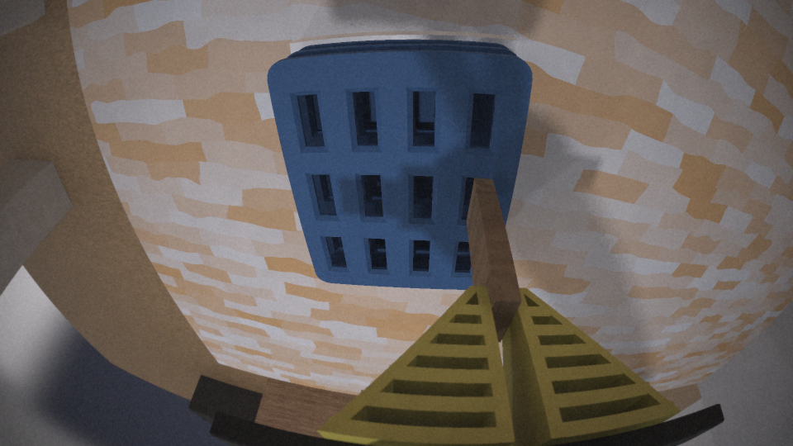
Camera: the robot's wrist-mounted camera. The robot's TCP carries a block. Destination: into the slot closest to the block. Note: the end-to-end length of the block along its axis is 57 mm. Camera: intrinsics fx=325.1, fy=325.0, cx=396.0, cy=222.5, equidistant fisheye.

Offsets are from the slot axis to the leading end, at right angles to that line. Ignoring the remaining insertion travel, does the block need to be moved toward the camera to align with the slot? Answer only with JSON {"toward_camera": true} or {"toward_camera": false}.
{"toward_camera": false}

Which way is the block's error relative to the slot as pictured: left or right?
Right

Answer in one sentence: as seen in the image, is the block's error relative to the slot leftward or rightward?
Its error is rightward.

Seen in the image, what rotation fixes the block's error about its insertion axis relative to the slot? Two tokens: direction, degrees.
anticlockwise 3

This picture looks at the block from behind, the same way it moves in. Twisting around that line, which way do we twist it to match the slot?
Counterclockwise.
